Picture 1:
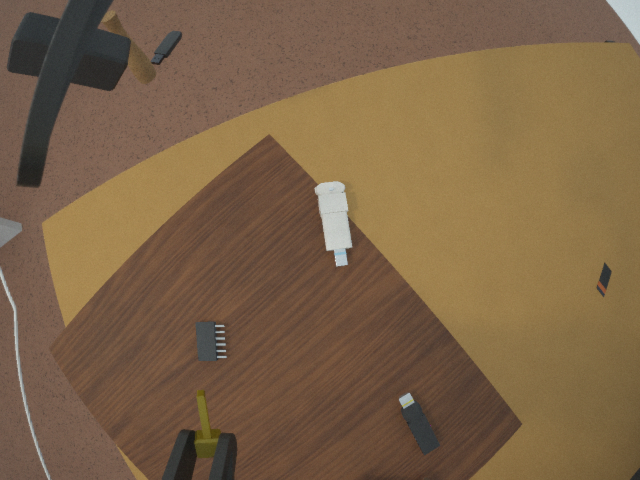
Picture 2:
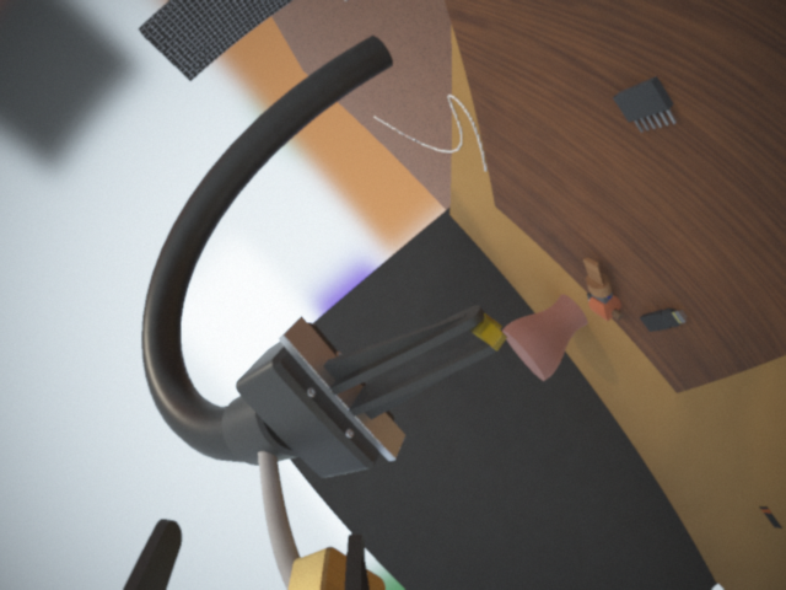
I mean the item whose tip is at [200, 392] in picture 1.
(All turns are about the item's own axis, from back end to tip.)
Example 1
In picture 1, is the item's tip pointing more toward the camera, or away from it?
toward
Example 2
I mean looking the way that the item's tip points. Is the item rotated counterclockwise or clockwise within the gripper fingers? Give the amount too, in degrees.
clockwise, 18°
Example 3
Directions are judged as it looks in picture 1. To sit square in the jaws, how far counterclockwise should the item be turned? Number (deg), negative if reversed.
-18
